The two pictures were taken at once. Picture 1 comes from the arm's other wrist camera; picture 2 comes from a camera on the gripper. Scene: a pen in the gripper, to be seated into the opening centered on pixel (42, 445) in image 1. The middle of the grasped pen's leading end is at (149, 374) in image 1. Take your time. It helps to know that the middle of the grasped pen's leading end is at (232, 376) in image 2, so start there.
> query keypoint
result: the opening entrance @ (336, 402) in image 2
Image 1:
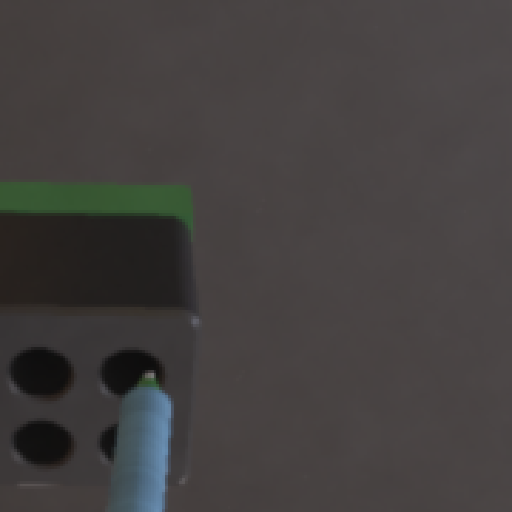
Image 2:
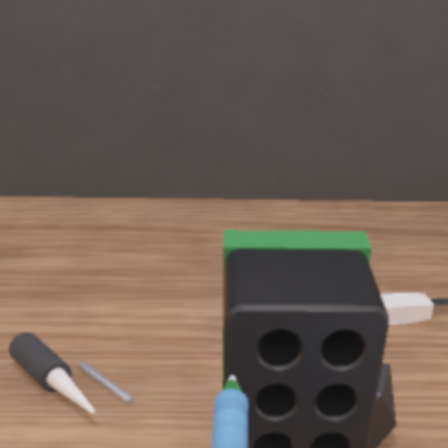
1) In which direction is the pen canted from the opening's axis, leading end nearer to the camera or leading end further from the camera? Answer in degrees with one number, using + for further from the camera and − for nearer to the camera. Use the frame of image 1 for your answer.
2
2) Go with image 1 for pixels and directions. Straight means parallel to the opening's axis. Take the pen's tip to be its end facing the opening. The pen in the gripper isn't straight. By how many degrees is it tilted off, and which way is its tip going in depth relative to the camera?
2°, tip away from the camera
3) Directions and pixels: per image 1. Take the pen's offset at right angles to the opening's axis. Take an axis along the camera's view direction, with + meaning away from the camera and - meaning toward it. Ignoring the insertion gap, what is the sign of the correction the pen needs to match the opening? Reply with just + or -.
+
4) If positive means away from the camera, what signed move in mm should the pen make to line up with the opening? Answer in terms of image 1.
+35 mm
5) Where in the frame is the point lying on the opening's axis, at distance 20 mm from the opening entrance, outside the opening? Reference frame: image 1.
(38, 505)
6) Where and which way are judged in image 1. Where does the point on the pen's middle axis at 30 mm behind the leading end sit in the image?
(139, 469)
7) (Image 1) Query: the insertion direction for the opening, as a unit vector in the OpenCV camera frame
[-0.02, -0.64, 0.77]
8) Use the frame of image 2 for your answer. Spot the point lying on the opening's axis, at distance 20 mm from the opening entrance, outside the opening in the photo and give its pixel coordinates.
(344, 439)
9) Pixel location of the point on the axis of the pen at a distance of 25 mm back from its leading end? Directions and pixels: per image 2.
(229, 436)
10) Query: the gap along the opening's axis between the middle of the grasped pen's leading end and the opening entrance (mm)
20 mm
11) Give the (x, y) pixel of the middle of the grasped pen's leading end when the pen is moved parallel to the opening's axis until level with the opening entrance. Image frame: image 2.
(231, 341)
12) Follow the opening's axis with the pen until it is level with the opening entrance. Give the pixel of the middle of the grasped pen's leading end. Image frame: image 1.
(146, 319)
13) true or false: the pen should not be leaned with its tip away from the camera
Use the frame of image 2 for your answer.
false
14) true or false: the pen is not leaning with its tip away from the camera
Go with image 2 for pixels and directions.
true
